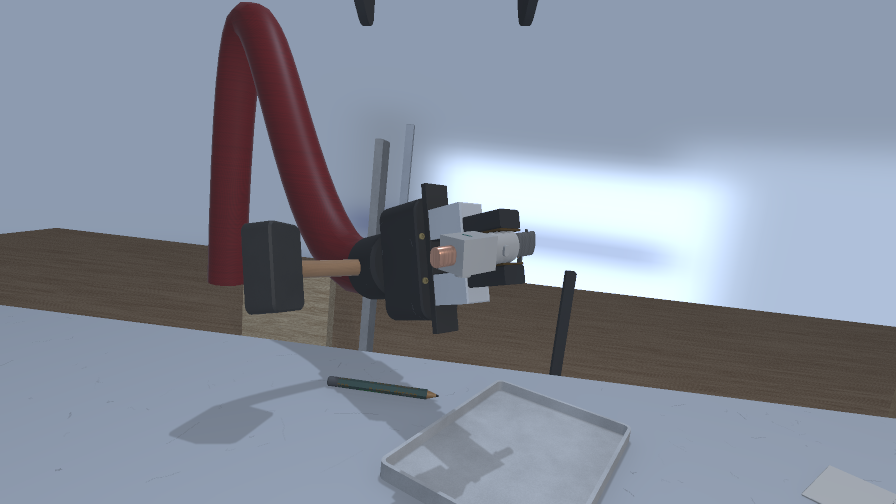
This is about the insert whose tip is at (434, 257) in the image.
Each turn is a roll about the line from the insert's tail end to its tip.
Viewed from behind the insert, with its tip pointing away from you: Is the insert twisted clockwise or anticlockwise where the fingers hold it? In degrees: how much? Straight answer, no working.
17° anticlockwise
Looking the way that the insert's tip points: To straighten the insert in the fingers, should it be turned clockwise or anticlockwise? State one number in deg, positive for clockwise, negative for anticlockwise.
17
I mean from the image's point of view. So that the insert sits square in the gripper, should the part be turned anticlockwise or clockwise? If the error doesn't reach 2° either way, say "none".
Anticlockwise
